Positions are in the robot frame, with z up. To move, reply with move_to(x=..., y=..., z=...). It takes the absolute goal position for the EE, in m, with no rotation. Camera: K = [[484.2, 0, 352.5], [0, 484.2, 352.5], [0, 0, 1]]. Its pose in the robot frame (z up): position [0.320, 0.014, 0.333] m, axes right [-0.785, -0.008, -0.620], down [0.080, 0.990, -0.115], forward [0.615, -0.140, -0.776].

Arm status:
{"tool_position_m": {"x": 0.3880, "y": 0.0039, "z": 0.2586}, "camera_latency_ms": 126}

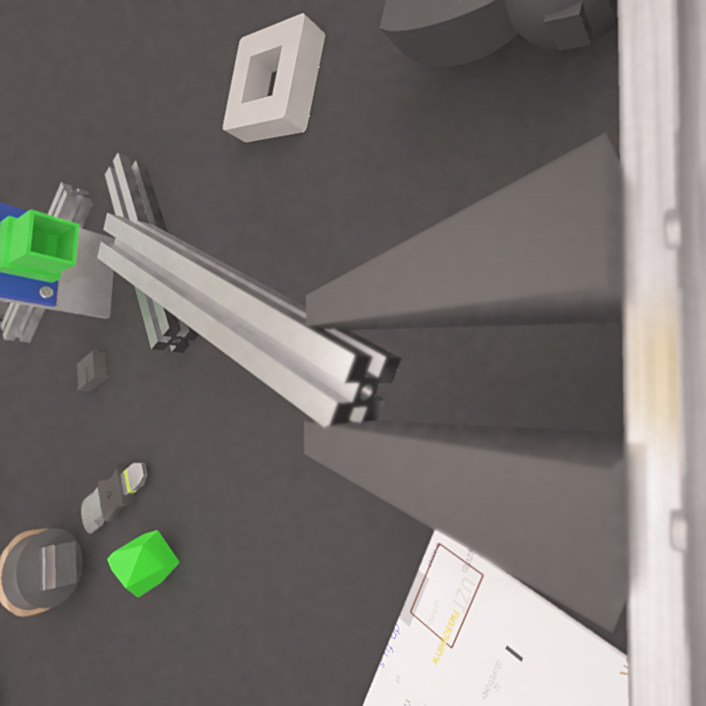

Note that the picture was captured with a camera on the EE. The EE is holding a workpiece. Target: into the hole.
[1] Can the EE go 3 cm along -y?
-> move_to(x=0.3880, y=-0.0261, z=0.2586)

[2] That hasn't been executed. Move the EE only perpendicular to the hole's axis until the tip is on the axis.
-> move_to(x=0.3880, y=-0.0154, z=0.2550)
